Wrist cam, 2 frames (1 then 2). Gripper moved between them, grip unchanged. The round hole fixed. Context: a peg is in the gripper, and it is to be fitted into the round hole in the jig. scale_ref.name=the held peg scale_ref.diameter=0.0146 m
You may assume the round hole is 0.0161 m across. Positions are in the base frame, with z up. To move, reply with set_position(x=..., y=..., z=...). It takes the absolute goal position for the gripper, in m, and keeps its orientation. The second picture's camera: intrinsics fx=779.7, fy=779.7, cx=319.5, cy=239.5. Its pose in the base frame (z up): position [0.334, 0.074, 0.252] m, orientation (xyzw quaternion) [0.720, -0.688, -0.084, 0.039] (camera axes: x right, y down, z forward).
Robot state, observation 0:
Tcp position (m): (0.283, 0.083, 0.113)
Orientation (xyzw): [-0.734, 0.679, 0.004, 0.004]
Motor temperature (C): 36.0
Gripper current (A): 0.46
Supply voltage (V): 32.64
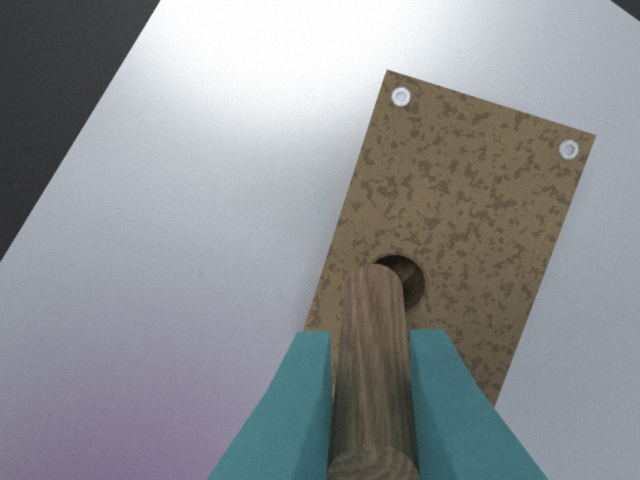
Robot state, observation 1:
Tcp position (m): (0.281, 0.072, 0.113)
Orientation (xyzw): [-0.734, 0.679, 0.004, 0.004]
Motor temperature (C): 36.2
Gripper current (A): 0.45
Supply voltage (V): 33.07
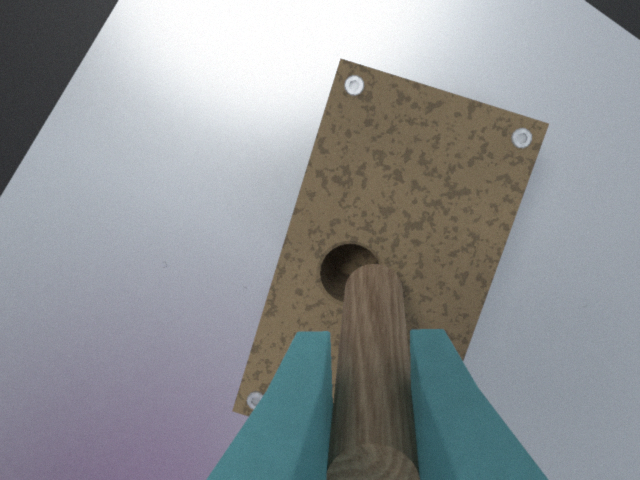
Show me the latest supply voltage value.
33.07 V
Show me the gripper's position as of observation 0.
(0.283, 0.083, 0.113)
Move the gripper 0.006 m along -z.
set_position(x=0.281, y=0.072, z=0.107)
